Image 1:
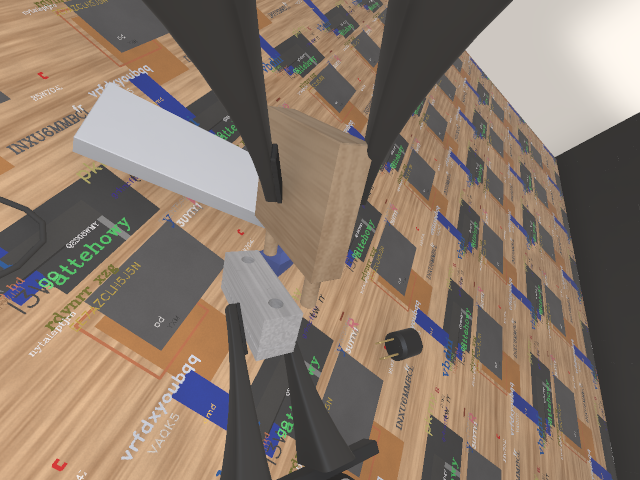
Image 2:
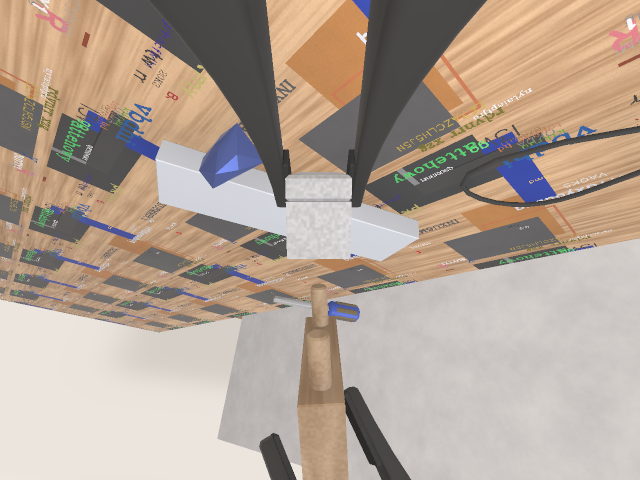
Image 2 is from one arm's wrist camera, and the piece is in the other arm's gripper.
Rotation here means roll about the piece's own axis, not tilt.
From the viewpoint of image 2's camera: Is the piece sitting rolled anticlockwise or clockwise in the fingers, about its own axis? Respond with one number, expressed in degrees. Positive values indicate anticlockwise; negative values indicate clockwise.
-30
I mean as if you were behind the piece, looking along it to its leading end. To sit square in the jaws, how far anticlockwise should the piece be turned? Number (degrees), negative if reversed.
-30
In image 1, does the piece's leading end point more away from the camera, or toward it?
Away
